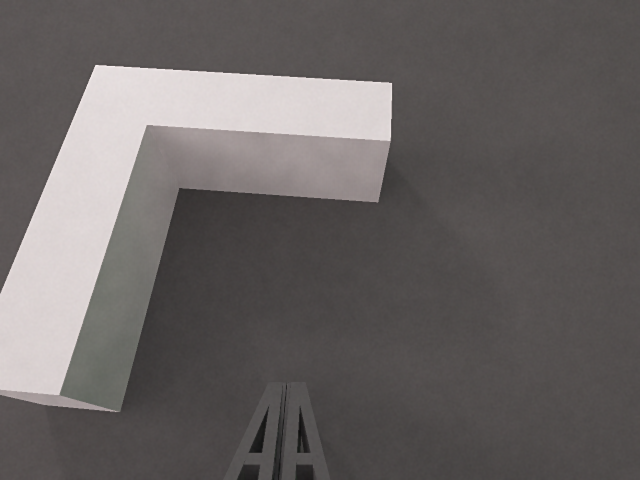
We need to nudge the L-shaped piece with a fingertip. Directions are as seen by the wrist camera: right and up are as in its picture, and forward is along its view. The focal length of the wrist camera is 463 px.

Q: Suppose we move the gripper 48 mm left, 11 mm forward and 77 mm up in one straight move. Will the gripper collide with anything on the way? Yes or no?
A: Yes

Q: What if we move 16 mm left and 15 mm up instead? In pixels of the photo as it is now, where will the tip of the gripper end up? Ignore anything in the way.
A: [229, 340]

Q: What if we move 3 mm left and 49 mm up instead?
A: [278, 220]

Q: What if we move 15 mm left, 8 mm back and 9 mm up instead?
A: [228, 372]
